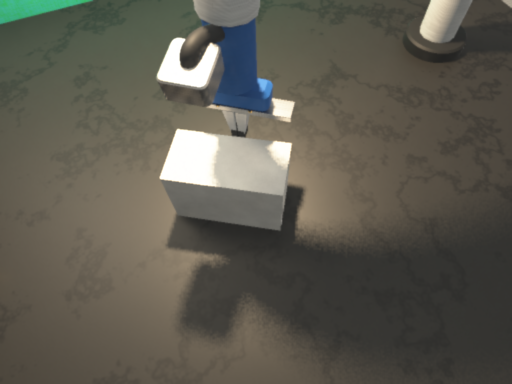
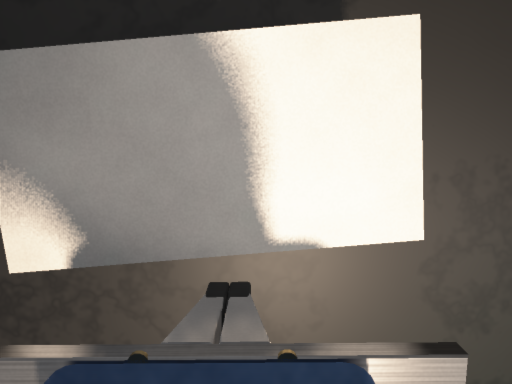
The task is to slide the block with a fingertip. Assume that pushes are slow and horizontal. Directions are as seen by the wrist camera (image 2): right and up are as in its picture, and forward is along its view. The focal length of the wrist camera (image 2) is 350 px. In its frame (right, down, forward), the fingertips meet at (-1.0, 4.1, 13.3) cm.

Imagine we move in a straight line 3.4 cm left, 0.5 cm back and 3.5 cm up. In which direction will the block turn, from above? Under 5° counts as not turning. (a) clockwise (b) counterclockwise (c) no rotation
a
